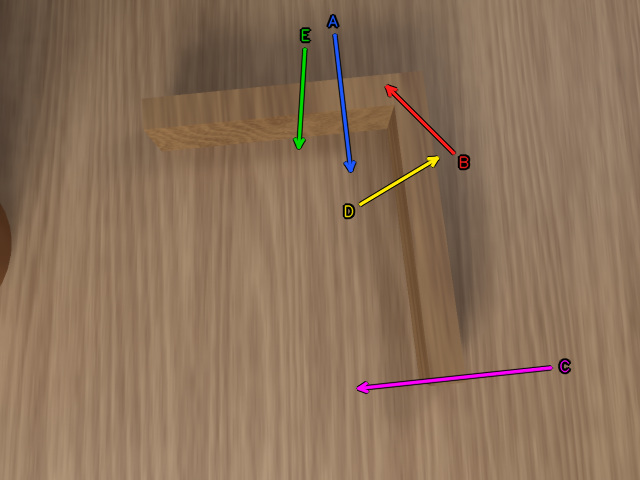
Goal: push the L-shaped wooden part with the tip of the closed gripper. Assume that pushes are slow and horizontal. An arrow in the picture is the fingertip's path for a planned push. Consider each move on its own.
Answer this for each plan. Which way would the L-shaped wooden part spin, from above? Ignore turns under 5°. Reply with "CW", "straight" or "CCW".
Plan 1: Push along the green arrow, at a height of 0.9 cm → CCW
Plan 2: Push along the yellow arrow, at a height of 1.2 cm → CCW
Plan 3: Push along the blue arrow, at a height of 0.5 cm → straight
